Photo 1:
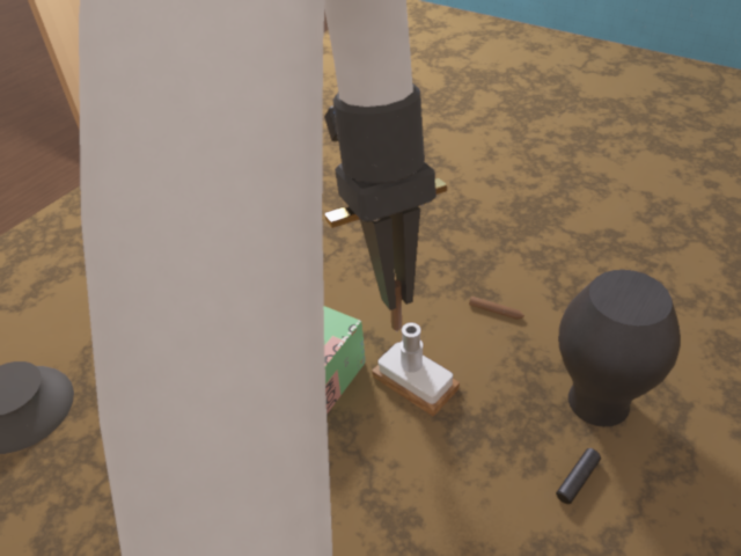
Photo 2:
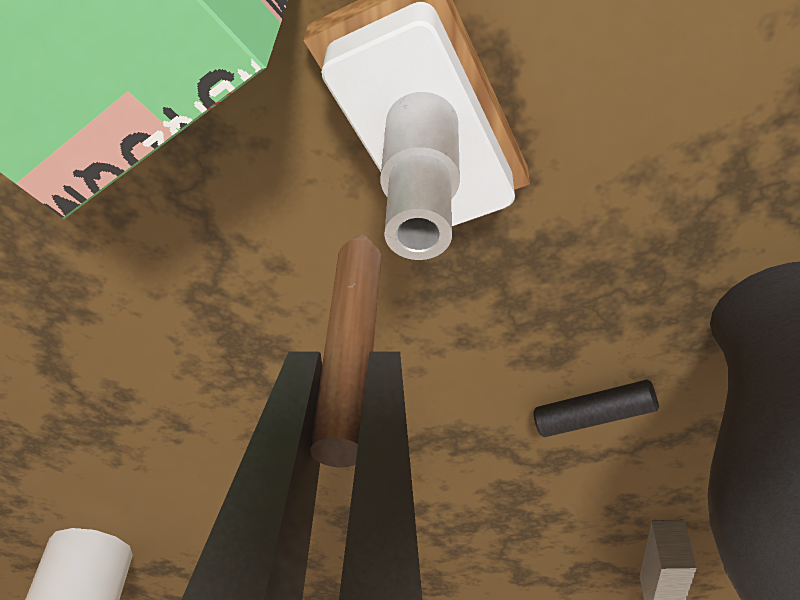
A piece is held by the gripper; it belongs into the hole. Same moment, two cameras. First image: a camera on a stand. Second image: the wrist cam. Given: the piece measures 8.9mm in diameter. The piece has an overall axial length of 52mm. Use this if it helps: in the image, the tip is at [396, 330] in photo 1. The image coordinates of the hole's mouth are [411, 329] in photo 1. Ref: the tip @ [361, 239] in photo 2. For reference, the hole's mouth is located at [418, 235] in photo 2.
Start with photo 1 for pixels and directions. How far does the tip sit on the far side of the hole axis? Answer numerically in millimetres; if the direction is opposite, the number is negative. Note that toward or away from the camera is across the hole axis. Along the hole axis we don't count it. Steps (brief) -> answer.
Photo 1: tip at [396, 330], hole at [411, 329]
Photo 2: tip at [361, 239], hole at [418, 235]
Let g be the gap along the axis, d the offset away from photo 1's camera, and s the offset to the right in photo 1
s ≈ -11.5 mm
In photo 1 it looks -0.3 mm out along the axis: 0.67 g + 0.74 d + 0.01 s = -0.3
In photo 2 it looks 1.2 mm out along the axis: 0.66 g - 0.69 d + 0.29 s = 1.2
Solving: g = 3.4 mm, d = -3.3 mm
Final answer: -3.3

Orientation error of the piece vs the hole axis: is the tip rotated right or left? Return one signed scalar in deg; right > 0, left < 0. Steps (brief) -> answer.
Tip at [396, 330]
50 mm back along its center line: [395, 285]
If it were straight, that would be at [395, 285]
The difference has a component of 0.0 px right
At about 1.34 px/mm, that's 0.0 / 1.34 = 0.0 mm
Its rear end leans asin(0.0 / 50) = 0° that way
Final answer: 0
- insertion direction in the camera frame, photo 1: [0.05, 0.72, 0.69]
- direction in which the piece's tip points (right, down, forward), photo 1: [0.05, 0.72, 0.69]
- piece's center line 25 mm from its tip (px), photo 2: [351, 328]
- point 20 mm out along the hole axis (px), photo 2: [415, 302]
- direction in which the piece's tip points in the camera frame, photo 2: [0.04, -0.72, 0.69]
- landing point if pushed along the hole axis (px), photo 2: [362, 228]
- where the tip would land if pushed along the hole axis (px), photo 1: [397, 333]
